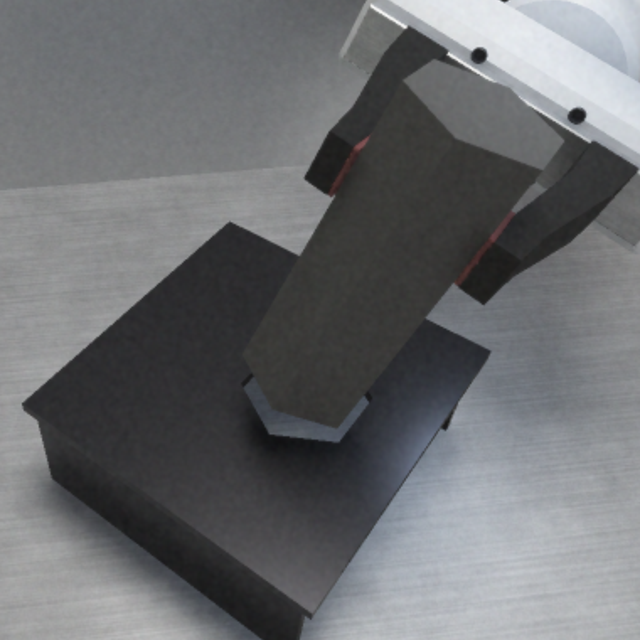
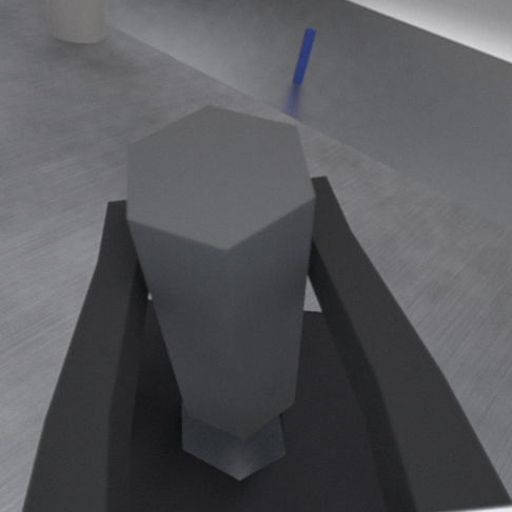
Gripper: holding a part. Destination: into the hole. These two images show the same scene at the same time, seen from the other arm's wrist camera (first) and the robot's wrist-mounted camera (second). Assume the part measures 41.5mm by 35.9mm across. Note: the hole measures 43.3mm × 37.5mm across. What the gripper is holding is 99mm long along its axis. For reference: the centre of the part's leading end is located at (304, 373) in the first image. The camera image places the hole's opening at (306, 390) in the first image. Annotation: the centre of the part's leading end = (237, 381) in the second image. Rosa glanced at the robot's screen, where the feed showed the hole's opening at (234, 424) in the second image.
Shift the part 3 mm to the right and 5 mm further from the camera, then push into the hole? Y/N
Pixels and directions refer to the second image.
No. That move goes the wrong way. Swing the part's tail end 9 degrees to the right and 17 degrees further from the camera, pivoting on its lower end. Turn it 2 degrees clockwise, as seen from its tail end. Shift the part 3 mm to the right and 5 mm nearer to the camera. Then slide it straight in.
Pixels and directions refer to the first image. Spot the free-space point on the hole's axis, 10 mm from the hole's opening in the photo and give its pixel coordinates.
(309, 371)
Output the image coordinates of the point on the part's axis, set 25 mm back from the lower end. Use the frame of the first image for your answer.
(340, 321)
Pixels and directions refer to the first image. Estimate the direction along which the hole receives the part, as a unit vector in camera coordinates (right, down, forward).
[0.01, 0.70, 0.72]
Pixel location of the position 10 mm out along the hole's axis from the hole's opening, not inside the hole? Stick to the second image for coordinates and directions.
(239, 407)
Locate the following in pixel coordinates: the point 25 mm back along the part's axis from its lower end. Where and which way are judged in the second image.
(233, 346)
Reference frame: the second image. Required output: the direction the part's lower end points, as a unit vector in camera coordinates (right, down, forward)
[0.08, 0.56, 0.82]
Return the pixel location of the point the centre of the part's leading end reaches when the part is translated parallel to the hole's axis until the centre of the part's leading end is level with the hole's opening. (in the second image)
(228, 409)
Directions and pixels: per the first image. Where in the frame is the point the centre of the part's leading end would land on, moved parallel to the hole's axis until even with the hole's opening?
(299, 405)
